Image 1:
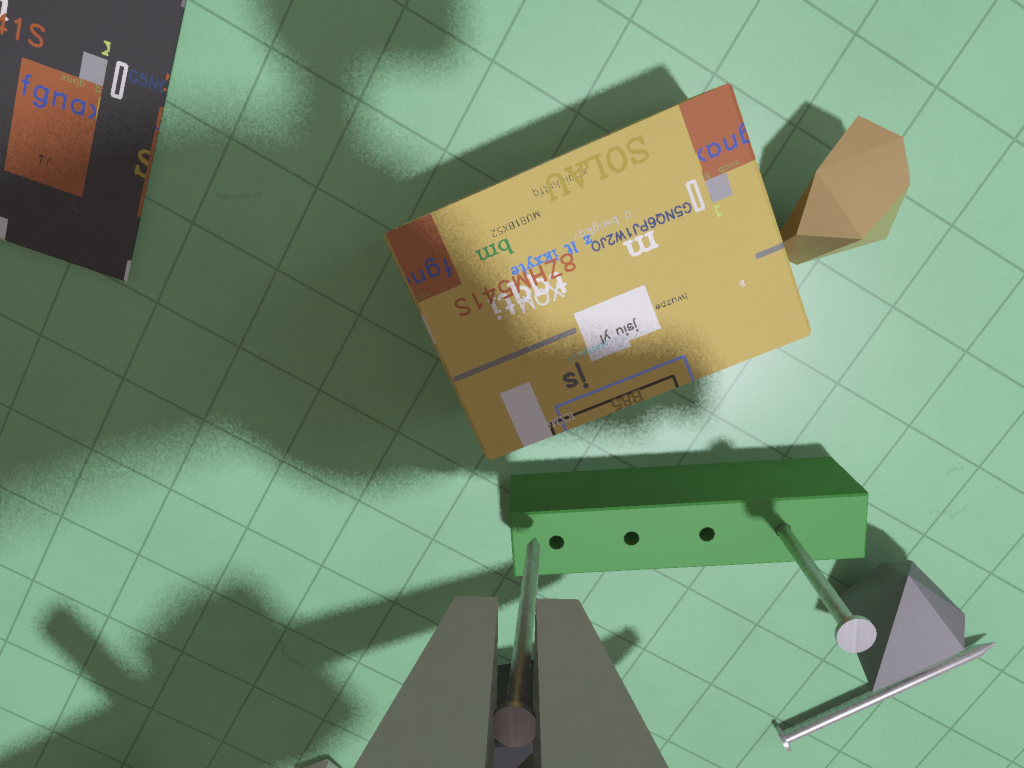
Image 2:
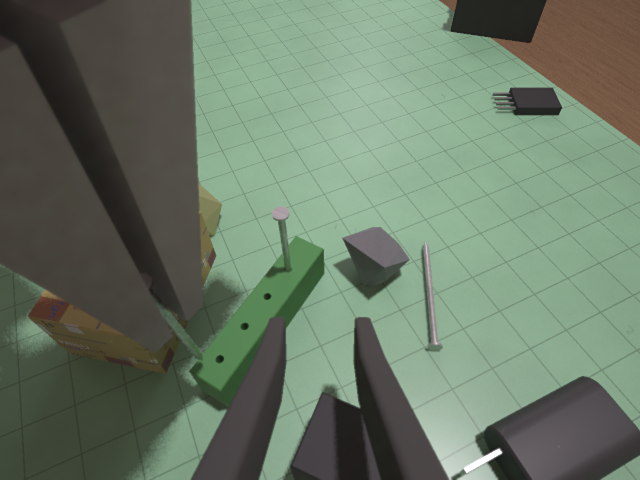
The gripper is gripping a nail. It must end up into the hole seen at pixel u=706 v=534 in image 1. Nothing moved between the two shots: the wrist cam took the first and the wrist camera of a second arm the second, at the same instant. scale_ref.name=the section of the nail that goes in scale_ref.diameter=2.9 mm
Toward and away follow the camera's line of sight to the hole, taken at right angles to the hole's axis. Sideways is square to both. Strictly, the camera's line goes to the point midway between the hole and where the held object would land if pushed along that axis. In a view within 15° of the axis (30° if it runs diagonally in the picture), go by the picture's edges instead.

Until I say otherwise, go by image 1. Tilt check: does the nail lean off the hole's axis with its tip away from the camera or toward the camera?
away
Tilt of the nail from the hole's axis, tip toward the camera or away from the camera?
away
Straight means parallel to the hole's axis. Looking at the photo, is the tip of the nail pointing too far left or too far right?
It's pointing too far right.
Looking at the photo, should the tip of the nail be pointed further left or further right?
It should be pointed further left.
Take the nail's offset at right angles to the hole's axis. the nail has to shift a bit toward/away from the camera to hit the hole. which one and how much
away, 10 mm
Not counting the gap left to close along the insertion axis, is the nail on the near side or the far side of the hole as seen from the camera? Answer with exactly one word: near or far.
near
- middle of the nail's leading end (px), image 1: (534, 538)
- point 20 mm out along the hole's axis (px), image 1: (731, 584)
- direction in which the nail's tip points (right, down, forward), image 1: [0.08, -0.25, 0.97]
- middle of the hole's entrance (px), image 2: (267, 296)
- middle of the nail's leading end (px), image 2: (202, 359)
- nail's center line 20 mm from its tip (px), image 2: (184, 338)
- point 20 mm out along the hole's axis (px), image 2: (261, 269)
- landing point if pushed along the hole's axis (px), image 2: (205, 364)
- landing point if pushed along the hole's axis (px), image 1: (534, 528)
